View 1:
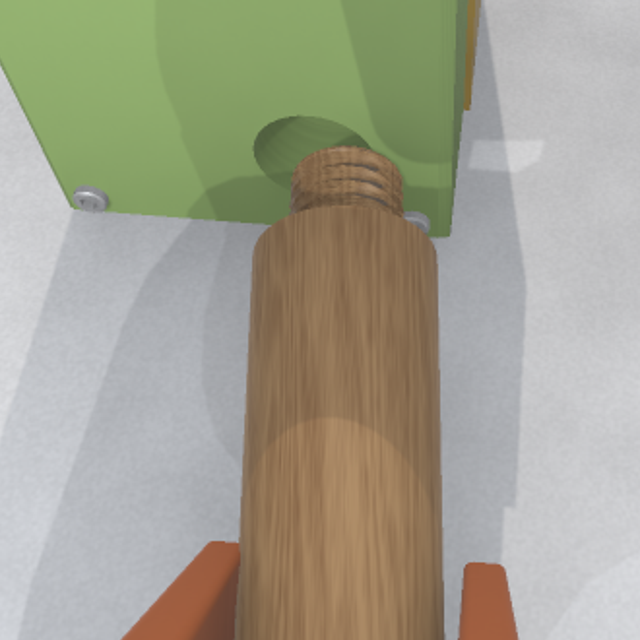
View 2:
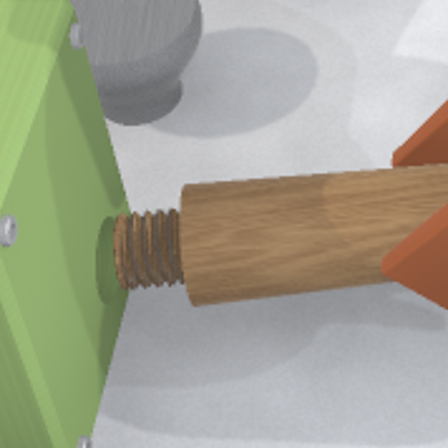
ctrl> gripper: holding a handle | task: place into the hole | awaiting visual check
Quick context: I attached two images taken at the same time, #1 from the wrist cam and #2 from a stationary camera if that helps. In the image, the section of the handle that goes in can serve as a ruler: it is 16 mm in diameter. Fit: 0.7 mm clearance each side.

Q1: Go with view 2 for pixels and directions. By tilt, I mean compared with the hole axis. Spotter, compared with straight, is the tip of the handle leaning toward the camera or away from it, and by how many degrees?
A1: Toward the camera, 5°

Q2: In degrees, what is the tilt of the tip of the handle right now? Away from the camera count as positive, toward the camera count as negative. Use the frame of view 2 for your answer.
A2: -5°

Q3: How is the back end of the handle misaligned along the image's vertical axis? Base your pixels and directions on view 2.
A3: Tilted up

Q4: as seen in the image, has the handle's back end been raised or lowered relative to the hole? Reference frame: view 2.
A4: it's been raised.

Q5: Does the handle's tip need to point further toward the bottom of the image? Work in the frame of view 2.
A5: No

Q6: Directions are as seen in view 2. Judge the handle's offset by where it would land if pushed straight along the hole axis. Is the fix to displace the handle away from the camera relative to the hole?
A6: No

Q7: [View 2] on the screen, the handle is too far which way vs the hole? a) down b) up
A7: b

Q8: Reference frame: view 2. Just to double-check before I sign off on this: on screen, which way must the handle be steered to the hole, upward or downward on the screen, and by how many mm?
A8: Downward, 2 mm
